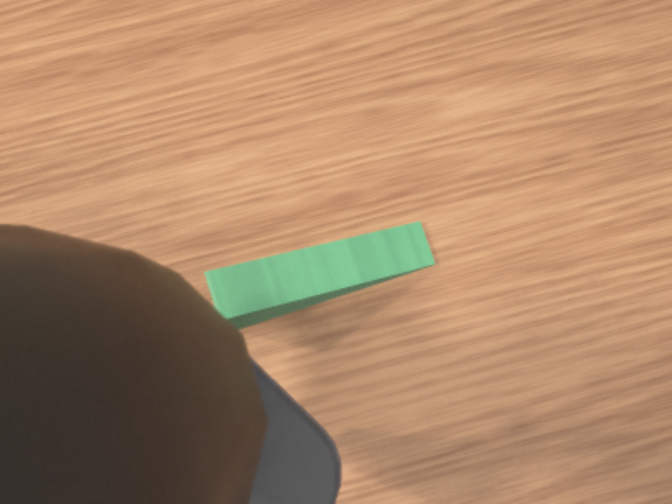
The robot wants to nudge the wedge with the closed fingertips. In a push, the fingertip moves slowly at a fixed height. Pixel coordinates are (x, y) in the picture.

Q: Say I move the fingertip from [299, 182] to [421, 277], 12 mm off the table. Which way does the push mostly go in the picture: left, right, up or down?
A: right

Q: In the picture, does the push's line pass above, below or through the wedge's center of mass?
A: Above it

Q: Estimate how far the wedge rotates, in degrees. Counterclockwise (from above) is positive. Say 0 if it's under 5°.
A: -18
